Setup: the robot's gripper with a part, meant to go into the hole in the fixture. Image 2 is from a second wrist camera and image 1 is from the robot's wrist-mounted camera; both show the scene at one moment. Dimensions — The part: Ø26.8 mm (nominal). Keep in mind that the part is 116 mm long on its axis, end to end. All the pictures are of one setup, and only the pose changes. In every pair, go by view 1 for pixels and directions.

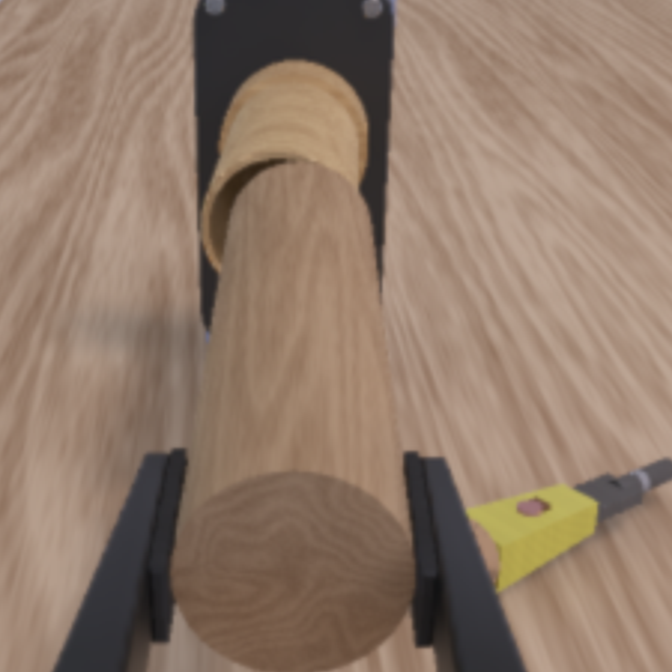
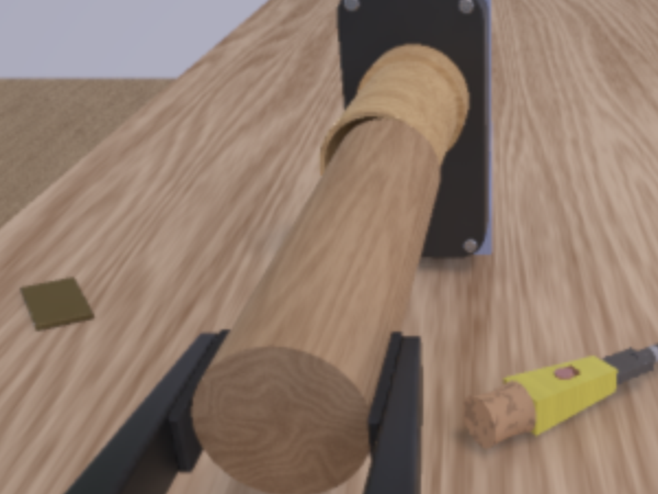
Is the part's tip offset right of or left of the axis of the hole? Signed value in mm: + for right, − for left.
4.0

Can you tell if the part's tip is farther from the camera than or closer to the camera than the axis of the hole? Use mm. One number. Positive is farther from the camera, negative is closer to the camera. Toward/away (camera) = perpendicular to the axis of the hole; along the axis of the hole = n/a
-2.0

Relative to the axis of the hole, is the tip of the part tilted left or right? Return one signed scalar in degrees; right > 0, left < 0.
-2

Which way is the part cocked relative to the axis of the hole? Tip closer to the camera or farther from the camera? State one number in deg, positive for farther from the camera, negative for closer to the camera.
0
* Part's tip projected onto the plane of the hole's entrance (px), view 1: (301, 222)
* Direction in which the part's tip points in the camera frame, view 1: [0.01, -0.50, 0.86]
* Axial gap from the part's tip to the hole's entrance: 6.3 mm

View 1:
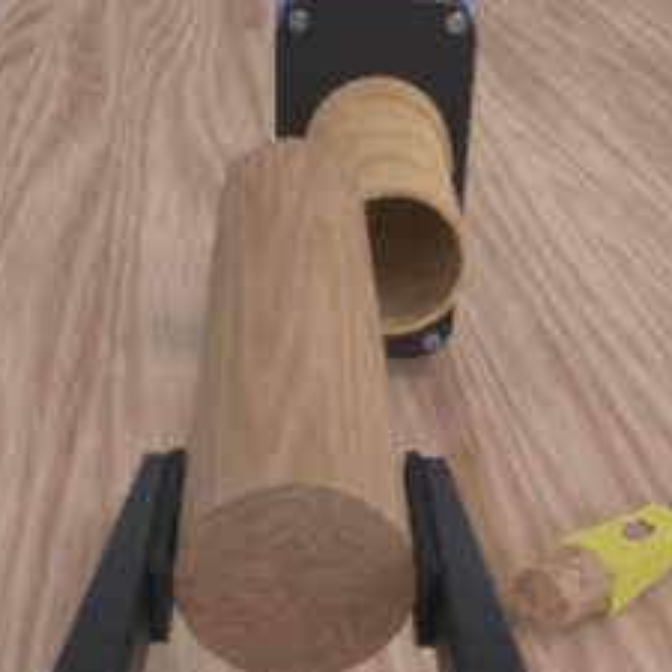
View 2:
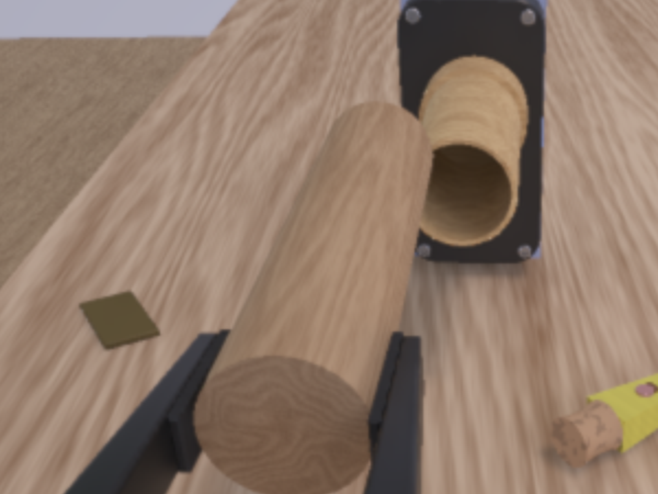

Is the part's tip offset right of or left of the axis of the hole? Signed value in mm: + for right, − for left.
-18.5

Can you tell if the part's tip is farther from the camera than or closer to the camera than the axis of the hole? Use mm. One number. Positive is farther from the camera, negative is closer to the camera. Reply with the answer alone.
-14.3

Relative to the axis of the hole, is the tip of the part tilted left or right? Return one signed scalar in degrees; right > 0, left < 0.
-1

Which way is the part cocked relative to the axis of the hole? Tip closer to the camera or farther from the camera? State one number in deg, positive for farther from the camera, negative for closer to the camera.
-1
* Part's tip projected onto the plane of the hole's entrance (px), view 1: (291, 199)
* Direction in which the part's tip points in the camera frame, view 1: [-0.01, -0.55, 0.84]
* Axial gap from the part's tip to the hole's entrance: 5.6 mm
